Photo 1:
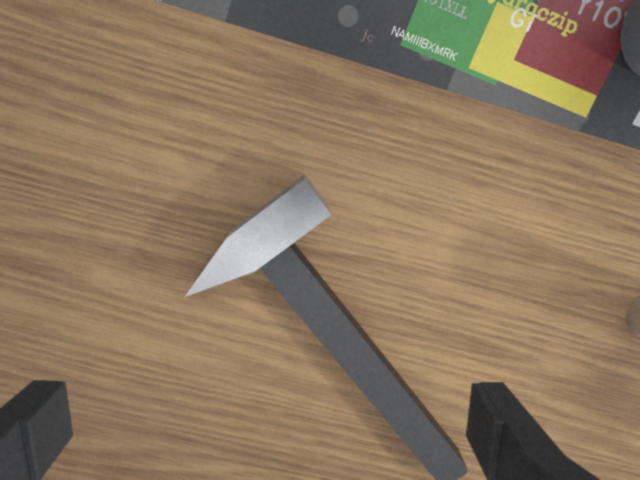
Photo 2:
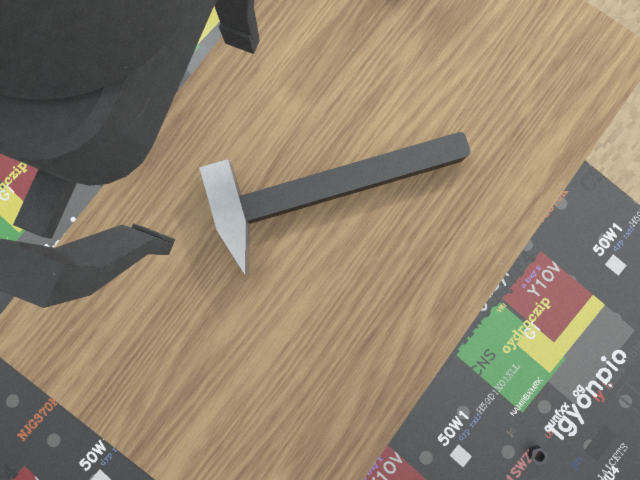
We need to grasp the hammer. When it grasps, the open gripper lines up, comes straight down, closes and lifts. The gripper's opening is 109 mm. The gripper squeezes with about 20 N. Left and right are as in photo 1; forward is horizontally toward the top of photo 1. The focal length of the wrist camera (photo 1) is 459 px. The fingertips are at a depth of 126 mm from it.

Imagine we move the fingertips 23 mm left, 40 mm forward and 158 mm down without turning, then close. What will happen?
It slips out as the fingers close.
